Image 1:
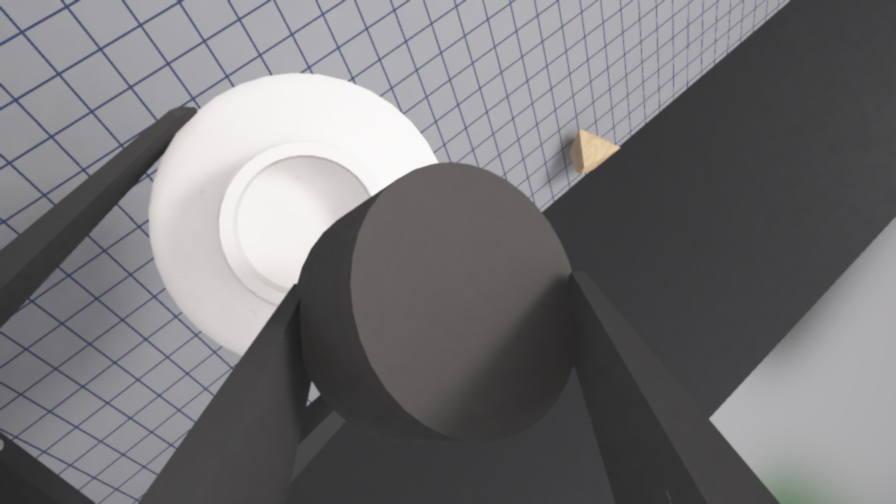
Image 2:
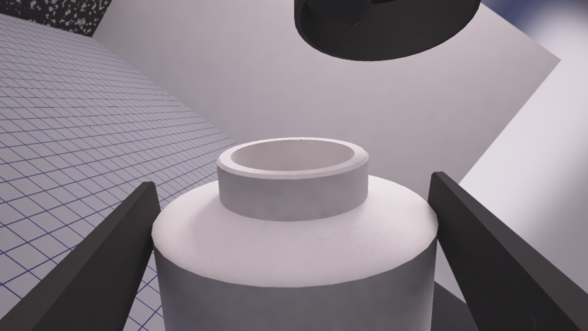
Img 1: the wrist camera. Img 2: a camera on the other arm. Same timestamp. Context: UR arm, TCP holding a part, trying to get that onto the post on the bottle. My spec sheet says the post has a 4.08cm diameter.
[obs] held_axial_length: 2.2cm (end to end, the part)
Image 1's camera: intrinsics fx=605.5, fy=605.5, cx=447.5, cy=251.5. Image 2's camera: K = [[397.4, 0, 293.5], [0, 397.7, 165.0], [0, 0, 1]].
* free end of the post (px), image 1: x=307, y=226
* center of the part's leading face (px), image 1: x=408, y=317
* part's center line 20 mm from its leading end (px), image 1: x=470, y=297
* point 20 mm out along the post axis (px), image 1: x=307, y=231
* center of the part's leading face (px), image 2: x=383, y=18
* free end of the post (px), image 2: x=292, y=152
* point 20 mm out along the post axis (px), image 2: x=289, y=77
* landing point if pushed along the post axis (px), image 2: x=379, y=148
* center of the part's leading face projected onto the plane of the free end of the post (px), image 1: x=386, y=290

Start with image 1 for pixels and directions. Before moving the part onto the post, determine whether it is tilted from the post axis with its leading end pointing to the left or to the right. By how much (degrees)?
left, 22 degrees

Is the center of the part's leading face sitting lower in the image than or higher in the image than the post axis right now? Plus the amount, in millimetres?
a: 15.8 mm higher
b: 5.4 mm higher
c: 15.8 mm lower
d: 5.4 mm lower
c

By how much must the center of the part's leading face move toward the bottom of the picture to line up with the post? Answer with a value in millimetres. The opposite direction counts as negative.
-15.8

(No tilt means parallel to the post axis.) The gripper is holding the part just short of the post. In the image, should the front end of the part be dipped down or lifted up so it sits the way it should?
up

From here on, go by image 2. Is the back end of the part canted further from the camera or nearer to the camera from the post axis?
further

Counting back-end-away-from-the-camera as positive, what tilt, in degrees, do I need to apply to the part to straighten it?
-29 degrees

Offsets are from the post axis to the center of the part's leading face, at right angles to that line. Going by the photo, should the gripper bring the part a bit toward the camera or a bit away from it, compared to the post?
A bit toward the camera, 4.8 mm.

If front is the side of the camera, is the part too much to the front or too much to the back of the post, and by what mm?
Too much to the back, 4.8 mm.
